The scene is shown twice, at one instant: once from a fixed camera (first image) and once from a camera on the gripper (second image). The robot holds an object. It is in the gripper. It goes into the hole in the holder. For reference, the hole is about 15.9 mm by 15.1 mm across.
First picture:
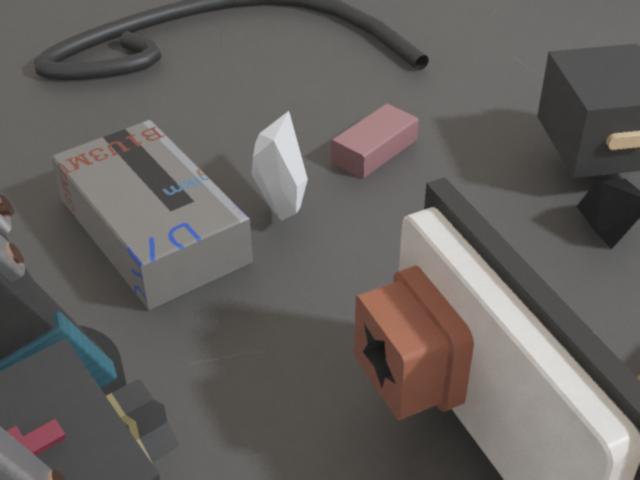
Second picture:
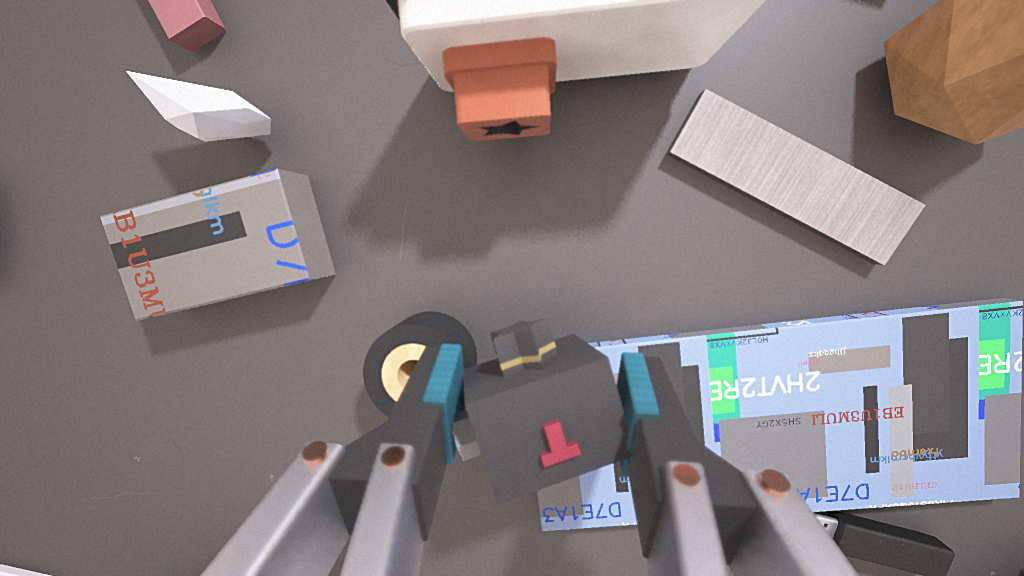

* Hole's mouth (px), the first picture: (377,357)
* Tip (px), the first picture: (158,414)
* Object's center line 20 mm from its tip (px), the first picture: (64,468)
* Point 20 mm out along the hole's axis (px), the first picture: (293,389)
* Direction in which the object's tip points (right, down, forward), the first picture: [0.79, -0.42, 0.46]
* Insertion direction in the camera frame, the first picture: [0.90, -0.29, 0.32]
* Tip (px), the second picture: (516,327)
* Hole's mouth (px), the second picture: (506,129)
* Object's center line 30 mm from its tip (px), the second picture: (549,439)
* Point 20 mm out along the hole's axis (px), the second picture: (512,211)
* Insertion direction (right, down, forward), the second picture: [-0.07, -0.99, -0.13]
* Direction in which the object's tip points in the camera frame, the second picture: [-0.28, -0.95, -0.12]
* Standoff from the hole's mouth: 49 mm
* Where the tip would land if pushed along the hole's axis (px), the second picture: (502,122)
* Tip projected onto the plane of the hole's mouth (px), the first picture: (377,333)

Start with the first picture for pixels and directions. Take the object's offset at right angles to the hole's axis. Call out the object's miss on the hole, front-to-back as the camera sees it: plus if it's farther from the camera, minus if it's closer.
-5 mm

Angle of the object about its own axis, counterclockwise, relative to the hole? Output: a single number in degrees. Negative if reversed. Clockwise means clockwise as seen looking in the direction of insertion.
-12

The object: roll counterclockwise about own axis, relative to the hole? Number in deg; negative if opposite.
-12

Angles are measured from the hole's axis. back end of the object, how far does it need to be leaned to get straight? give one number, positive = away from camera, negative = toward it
+8°

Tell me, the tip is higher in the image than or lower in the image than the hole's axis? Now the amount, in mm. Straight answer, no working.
Higher, 5 mm

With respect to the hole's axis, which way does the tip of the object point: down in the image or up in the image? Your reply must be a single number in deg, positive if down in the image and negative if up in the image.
-10

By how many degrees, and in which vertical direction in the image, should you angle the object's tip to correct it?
10° down

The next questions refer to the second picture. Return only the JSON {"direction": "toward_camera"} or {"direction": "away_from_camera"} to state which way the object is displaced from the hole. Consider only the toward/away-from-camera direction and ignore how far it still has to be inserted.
{"direction": "toward_camera"}
